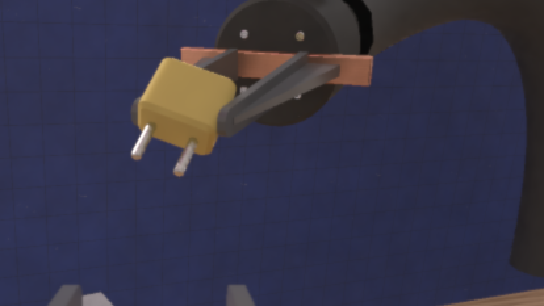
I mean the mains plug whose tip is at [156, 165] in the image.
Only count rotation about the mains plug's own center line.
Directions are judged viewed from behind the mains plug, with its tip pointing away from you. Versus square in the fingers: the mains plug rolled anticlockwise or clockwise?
anticlockwise

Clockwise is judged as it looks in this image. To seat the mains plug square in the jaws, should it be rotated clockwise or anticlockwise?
anticlockwise

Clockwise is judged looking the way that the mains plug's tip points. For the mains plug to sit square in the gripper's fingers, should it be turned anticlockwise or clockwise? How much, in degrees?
clockwise, 22°
